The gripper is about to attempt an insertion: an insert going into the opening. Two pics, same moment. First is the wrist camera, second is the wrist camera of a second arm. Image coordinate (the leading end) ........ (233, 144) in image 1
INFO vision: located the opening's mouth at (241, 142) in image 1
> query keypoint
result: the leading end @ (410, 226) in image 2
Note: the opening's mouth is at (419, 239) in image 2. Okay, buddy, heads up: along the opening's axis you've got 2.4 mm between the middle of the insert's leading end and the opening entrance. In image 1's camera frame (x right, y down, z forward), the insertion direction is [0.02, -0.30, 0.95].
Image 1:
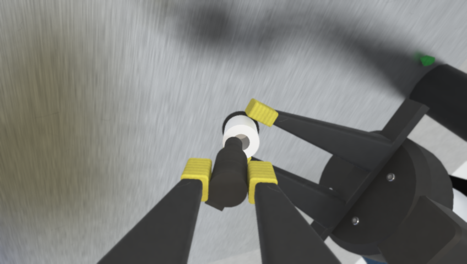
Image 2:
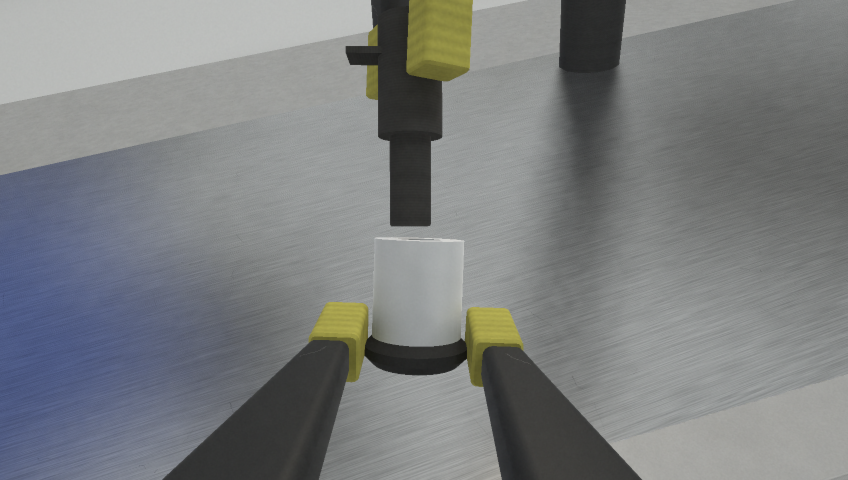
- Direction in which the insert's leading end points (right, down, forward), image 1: [0.05, -0.32, 0.95]
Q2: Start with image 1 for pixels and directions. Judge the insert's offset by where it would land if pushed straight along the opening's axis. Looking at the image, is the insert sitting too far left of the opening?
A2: Yes
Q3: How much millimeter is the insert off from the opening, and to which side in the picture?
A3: 3.5 mm to the left
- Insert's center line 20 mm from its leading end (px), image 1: (231, 163)
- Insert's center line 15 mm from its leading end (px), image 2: (410, 150)
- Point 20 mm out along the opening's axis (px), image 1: (241, 159)
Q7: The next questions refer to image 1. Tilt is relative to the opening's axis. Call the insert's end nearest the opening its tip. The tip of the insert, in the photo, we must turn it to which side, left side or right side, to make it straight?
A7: left
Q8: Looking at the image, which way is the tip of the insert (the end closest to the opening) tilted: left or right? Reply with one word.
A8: right
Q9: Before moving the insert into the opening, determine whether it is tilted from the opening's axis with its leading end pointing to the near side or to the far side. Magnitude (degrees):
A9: 1° to the near side
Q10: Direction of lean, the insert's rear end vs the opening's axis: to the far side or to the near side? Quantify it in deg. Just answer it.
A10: 1° to the far side
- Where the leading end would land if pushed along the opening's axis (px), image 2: (410, 238)
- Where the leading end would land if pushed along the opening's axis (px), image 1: (233, 142)
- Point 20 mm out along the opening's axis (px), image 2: (422, 135)
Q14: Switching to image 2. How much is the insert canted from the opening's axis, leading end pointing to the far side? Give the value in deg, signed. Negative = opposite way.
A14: -1
